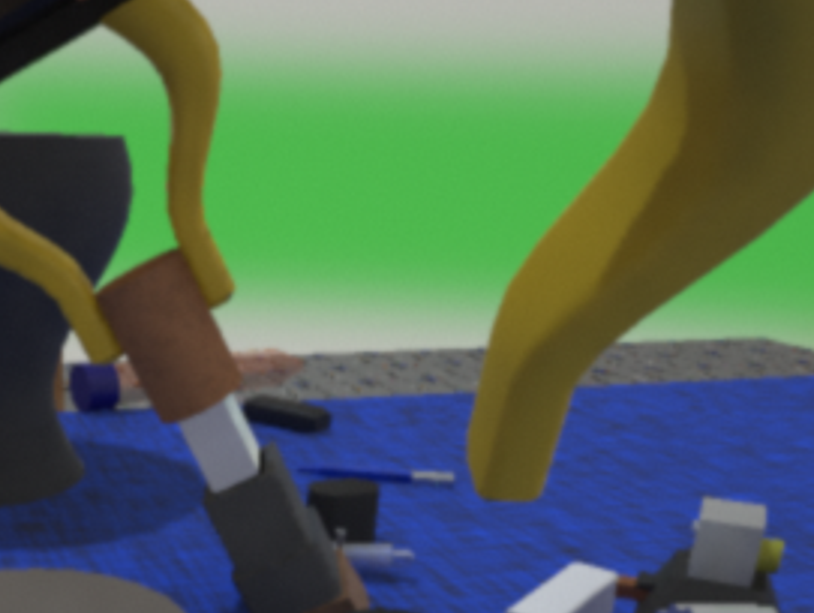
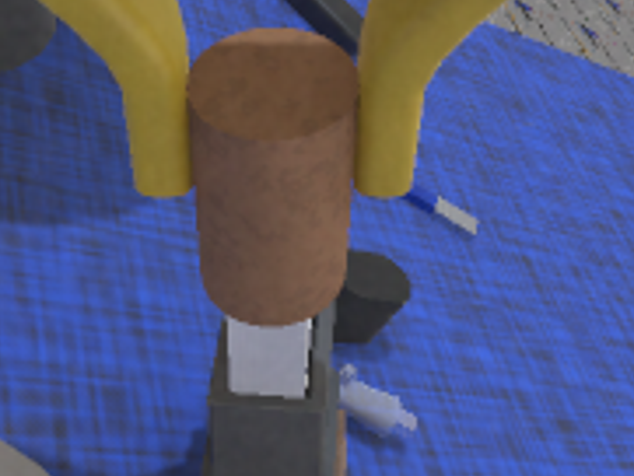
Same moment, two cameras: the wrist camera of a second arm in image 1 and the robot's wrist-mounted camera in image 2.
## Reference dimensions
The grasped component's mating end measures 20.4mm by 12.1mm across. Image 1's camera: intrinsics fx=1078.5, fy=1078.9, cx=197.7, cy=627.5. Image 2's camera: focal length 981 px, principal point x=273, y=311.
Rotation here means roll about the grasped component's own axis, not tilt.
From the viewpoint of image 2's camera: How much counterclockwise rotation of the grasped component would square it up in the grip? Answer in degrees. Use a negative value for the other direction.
5
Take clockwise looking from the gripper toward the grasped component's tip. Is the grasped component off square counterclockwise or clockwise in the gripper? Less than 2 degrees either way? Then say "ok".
clockwise
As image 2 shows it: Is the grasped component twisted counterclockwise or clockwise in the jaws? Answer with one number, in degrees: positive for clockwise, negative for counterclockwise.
5
